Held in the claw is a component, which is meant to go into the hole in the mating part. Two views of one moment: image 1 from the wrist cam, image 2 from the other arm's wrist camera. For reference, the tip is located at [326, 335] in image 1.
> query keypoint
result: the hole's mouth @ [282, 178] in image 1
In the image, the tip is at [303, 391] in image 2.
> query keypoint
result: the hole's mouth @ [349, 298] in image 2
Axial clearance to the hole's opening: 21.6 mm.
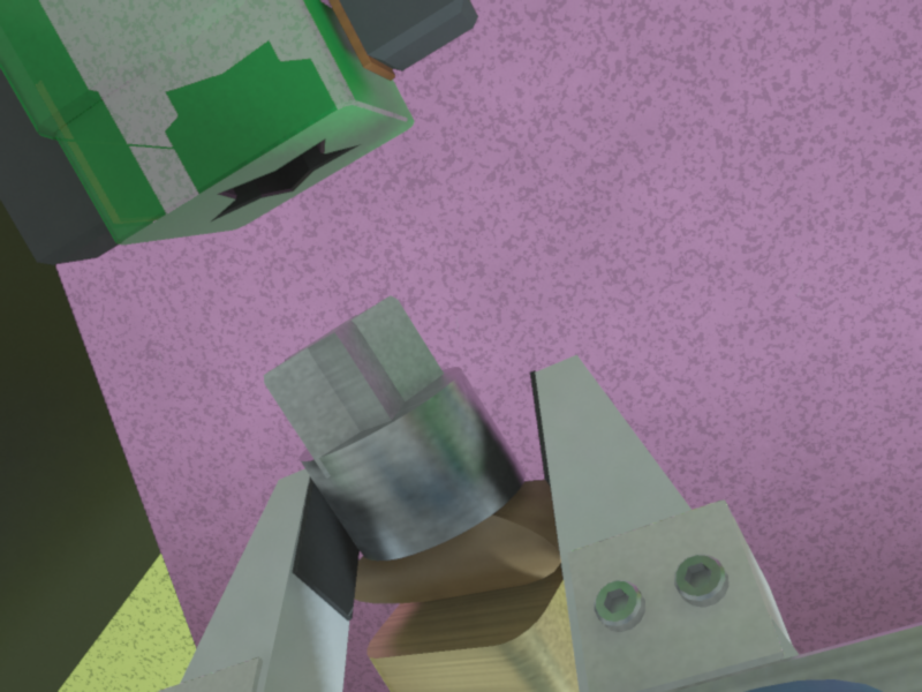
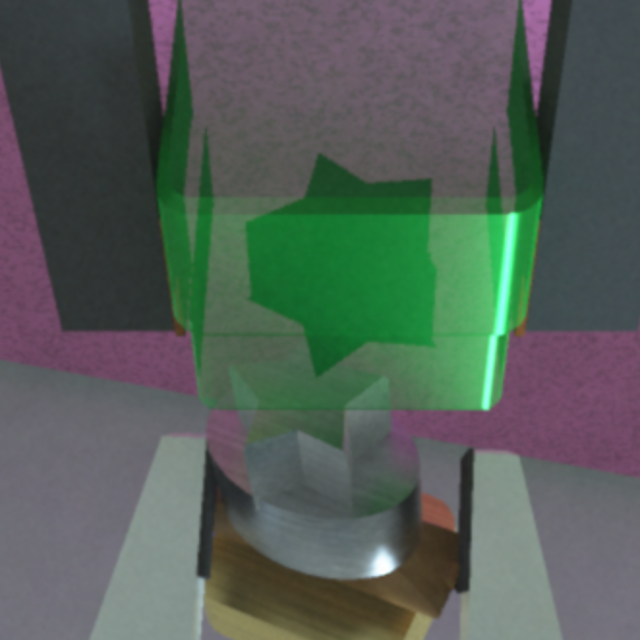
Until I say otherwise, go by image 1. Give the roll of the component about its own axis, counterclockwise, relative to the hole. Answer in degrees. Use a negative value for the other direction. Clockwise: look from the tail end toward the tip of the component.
+25.0
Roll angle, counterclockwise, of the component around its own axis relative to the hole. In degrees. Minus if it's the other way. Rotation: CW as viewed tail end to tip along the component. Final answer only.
+25.0
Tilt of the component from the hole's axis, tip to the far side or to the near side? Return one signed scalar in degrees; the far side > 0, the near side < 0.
-0.8
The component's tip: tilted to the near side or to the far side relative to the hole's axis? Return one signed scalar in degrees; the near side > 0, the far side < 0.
+0.8
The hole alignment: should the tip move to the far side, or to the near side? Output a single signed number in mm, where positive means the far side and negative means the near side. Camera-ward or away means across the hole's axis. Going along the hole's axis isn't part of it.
-4
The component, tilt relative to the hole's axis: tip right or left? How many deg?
left, 3.9 degrees
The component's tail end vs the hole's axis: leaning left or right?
right
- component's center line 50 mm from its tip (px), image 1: [505, 614]
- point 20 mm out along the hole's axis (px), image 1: [352, 308]
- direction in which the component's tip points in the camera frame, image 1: [-0.52, -0.84, -0.12]
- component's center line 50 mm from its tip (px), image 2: [329, 567]
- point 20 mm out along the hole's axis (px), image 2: [349, 396]
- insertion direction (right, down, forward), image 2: [0.00, -0.64, -0.77]
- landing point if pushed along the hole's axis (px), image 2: [299, 286]
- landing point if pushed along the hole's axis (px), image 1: [252, 200]
